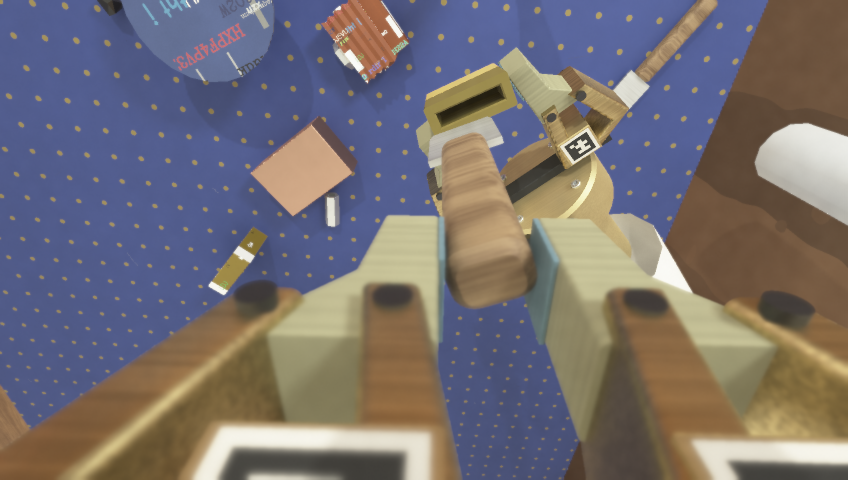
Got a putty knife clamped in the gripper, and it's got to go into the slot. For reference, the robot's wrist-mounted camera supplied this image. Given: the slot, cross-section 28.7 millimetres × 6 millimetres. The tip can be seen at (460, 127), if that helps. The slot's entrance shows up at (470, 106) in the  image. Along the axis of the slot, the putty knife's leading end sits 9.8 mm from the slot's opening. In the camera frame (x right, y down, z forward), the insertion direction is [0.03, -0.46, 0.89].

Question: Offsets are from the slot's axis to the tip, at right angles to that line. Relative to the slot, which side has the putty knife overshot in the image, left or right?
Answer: Left
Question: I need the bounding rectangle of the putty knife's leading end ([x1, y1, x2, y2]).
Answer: [433, 116, 488, 138]
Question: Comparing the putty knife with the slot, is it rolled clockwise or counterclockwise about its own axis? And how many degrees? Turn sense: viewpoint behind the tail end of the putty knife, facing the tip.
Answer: Clockwise, 4 degrees
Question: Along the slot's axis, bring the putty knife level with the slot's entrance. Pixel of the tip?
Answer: (459, 122)
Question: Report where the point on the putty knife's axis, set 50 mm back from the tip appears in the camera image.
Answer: (467, 163)
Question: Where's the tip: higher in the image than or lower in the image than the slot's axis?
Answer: Lower
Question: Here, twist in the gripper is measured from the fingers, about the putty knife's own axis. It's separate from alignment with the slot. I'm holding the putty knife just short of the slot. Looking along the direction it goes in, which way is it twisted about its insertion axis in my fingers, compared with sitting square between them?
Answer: Counterclockwise
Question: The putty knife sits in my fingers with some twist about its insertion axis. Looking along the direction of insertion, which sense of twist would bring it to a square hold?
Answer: Clockwise
